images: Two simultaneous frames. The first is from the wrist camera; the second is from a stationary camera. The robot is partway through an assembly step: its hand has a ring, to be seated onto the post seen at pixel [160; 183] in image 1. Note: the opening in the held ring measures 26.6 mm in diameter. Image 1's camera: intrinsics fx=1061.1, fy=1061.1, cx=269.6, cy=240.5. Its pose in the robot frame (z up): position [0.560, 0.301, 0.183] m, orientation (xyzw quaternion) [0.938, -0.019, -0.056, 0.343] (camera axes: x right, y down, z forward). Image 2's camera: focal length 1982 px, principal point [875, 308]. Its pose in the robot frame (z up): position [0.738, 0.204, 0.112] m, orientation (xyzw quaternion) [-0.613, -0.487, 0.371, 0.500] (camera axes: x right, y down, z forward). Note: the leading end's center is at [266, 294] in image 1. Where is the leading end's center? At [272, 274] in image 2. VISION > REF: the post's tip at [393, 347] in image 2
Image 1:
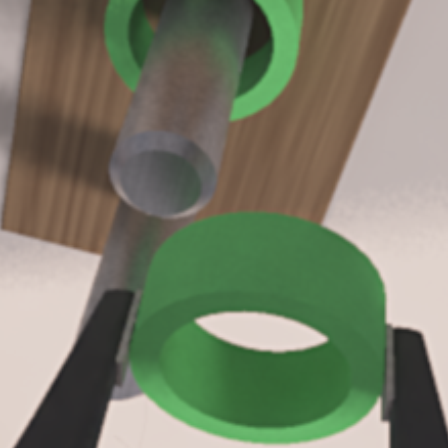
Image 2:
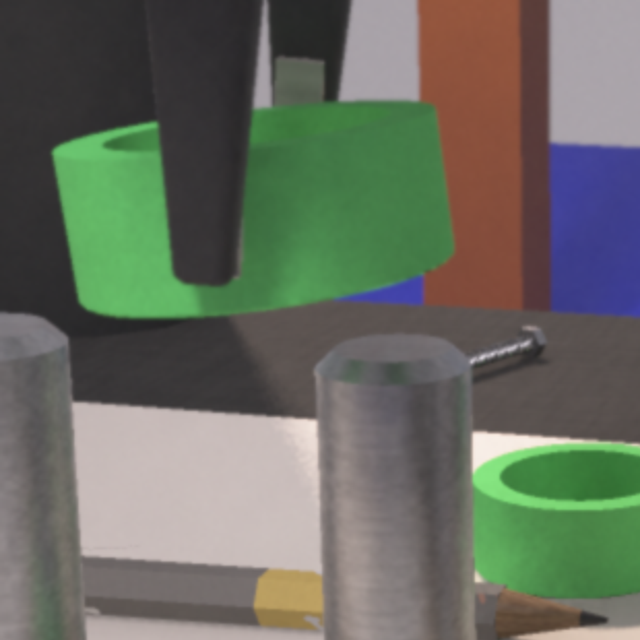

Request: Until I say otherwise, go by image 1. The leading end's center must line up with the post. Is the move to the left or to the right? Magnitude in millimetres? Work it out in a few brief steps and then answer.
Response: Leading end at [266, 294], post at [160, 183]
Gap along the axis ≈ 11.7 mm
Pushed straight on, it lands at [273, 242]
Its miss has a component of 122.7 px to the right
Scale that way ≈ 6.58 px/mm
Offset = 122.7 / 6.58 = 18.6 mm
So: left, 18.6 mm
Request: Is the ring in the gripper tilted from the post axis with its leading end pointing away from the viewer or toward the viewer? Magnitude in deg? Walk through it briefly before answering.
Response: Leading end at [266, 294]
10 mm back along its center line: [258, 349]
If it were straight, that would be at [259, 343]
The difference has a component of 5.7 px away from the viewer
At about 4.99 px/mm, that's 5.7 / 4.99 = 1.1 mm
Its rear end leans asin(1.1 / 10) = 6° that way, so its leading end points toward the viewer
So: toward, 6°
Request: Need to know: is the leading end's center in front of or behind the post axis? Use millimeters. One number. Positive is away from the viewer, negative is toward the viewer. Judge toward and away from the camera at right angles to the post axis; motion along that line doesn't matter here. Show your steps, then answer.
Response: Image 1: leading end at [266, 294], post at [160, 183]
Image 2: leading end at [272, 274], post at [393, 347]
Let g be the gap along the axis, d the offset away from image 1's camera, and s the offset to the right in image 1
s ≈ 18.6 mm
In image 1 it looks 11.4 mm out along the axis: 0.63 g + 0.78 d - 0.07 s = 11.4
In image 2 it looks 7.4 mm out along the axis: 0.97 g + 0.06 d - 0.24 s = 7.4
Solving: g = 11.8 mm, d = 6.7 mm
So: +6.7
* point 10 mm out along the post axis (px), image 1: [148, 226]
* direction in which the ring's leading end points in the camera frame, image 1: [0.11, -0.73, 0.68]
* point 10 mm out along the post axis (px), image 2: [391, 256]
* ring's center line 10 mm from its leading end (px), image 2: [256, 172]
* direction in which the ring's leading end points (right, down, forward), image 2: [0.08, 0.97, 0.23]
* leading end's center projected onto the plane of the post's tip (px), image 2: [276, 391]
